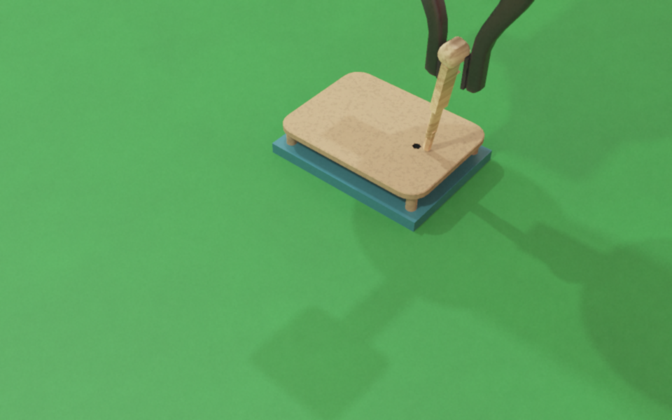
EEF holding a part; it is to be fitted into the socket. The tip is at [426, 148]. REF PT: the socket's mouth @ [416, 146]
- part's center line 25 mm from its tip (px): [435, 116]
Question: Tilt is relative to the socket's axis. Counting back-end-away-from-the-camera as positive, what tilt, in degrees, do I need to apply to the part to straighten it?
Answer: 17.0 degrees
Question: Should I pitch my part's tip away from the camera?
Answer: No.
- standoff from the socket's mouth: 1.3 mm
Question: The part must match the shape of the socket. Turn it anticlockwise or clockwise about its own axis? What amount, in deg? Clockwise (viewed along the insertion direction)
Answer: Unclear from this view: probably between 10.0° clockwise and 34.0° anticlockwise. A closer look or another angle would help.
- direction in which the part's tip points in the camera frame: [-0.04, 0.47, 0.88]
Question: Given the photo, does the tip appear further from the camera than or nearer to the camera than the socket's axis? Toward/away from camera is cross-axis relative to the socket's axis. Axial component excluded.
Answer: nearer
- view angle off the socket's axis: 50.7°
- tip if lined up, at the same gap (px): [416, 143]
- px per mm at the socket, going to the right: 2.2
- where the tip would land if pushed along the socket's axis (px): [426, 150]
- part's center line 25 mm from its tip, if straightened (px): [432, 103]
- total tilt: 17.7°
